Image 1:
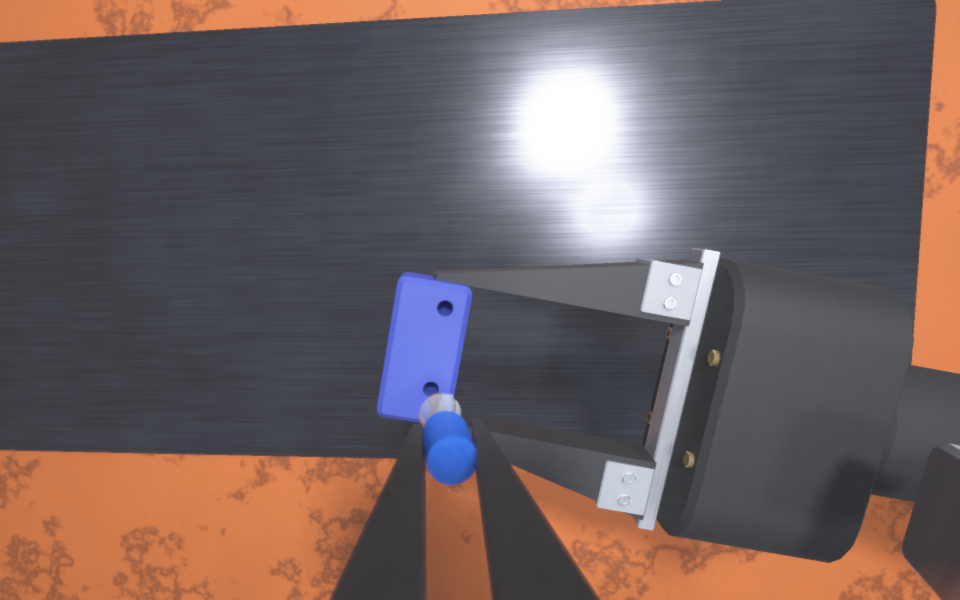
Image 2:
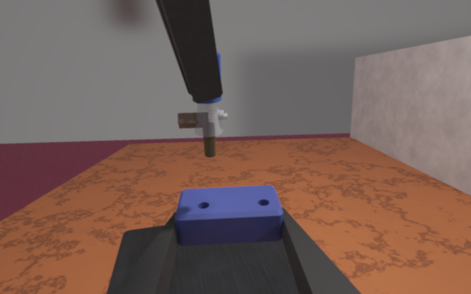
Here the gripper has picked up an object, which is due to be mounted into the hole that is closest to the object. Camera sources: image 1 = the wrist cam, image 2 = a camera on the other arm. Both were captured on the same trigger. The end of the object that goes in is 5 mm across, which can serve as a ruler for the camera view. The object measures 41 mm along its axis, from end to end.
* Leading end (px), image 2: (210, 154)
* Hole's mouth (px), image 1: (430, 389)
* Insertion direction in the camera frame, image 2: [0.03, 0.92, 0.39]
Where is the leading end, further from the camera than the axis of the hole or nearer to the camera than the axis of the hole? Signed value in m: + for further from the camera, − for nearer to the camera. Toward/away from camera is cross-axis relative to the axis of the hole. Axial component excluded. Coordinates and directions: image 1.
-0.0046
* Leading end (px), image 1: (436, 401)
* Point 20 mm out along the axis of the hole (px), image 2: (200, 166)
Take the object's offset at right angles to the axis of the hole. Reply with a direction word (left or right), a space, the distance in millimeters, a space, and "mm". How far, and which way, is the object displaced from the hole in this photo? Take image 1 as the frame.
right 1.8 mm
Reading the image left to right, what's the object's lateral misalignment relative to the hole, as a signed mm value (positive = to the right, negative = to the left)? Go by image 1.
+1.8 mm
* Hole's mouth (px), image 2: (203, 205)
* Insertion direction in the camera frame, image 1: [-0.07, -0.15, 0.99]
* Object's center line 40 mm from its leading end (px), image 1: (452, 459)
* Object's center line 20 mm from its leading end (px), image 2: (207, 109)
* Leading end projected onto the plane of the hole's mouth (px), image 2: (213, 205)
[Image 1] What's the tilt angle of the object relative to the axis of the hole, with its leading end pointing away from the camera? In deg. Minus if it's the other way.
0.2
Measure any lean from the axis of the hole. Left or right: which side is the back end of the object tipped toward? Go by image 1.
Right
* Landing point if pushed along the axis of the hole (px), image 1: (436, 376)
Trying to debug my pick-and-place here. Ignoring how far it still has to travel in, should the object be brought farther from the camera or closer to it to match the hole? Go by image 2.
Farther
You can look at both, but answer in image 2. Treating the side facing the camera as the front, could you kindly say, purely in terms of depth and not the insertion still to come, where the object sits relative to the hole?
In front of it
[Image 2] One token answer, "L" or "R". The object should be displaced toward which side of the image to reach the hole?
L
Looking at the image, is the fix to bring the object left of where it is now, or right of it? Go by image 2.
The fix is to bring it left.
